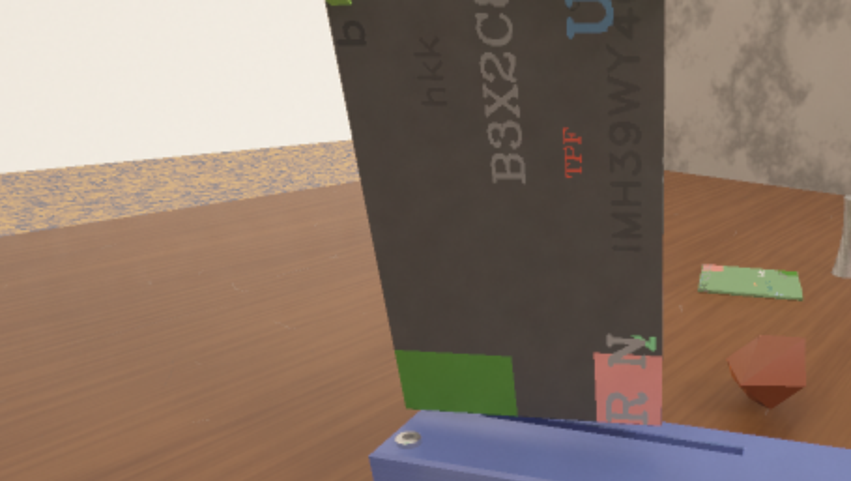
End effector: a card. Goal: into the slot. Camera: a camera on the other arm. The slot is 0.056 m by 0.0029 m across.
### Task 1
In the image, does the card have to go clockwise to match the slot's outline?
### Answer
Yes.

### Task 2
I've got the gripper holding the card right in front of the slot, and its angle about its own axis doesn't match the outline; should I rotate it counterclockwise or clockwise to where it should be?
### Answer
Rotate it 4° clockwise.

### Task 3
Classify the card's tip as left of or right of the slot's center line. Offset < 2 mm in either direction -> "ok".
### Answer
left

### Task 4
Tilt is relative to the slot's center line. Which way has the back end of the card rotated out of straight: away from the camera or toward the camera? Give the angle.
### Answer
Away from the camera, 2°

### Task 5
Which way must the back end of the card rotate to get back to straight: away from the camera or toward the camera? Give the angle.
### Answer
Toward the camera, 2°
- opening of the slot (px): (609, 431)
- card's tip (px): (531, 416)
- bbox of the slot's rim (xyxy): [481, 409, 743, 454]
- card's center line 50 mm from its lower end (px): (505, 151)
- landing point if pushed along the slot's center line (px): (532, 429)
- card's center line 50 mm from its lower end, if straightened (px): (516, 153)
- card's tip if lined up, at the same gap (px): (609, 418)
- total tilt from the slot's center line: 3°
